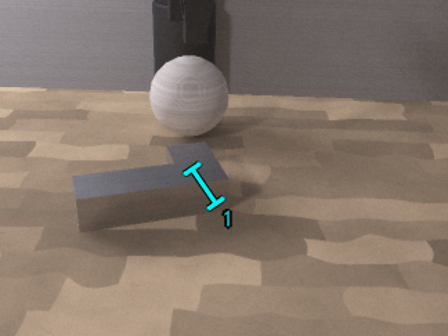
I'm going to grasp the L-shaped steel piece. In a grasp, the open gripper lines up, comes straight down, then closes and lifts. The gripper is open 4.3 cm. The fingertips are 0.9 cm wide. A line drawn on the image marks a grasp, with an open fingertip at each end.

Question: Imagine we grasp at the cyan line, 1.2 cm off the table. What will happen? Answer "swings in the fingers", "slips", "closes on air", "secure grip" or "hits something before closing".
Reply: hits something before closing
